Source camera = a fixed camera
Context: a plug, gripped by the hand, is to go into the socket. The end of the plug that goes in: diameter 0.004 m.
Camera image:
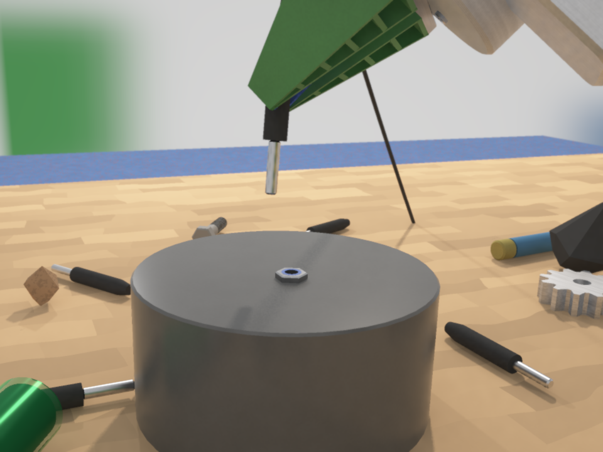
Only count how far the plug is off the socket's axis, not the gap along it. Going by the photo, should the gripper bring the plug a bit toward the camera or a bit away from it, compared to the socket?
A bit toward the camera, 7.1 mm.

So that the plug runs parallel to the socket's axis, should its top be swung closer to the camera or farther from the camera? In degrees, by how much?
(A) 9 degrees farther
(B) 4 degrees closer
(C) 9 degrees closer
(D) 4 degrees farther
C

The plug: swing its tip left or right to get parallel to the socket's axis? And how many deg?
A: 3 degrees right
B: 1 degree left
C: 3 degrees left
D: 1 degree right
A

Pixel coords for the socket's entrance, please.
[291, 272]

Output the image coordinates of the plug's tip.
[270, 194]

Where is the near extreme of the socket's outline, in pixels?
[291, 274]

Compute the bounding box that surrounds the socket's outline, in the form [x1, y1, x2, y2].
[284, 269, 298, 274]

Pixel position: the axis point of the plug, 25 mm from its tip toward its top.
[276, 119]

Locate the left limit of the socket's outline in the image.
[284, 271]

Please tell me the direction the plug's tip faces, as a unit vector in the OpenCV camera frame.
[-0.08, 0.99, 0.10]

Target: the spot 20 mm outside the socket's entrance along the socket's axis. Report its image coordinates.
[292, 214]

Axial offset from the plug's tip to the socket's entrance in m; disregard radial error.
0.0248 m

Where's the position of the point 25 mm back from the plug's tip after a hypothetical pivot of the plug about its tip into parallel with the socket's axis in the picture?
[271, 119]

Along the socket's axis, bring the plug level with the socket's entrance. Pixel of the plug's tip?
[269, 264]

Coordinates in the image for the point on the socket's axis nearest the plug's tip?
[293, 199]
